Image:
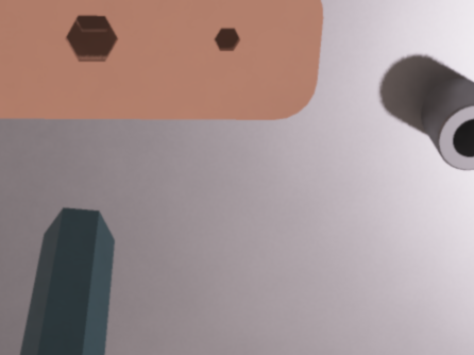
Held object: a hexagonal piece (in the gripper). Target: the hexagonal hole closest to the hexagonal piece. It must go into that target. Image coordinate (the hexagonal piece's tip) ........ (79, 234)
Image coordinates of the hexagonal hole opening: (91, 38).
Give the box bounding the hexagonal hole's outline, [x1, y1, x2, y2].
[66, 15, 116, 61]

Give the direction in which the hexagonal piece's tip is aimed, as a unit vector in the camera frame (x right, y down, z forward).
[0.03, -0.56, 0.83]

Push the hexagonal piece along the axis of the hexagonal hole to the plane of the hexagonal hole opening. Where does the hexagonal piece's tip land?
(92, 65)

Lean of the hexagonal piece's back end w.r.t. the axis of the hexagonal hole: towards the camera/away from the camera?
Away

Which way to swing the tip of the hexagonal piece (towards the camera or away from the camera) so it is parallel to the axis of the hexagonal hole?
Away

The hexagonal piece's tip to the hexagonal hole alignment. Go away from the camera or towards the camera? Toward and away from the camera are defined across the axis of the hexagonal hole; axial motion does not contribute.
Towards

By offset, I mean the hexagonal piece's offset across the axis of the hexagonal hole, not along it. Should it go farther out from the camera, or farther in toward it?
Farther in toward the camera, 5.3 mm.

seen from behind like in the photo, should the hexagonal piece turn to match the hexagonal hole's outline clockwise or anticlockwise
anticlockwise

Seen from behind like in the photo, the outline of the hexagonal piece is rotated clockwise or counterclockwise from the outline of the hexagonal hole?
clockwise
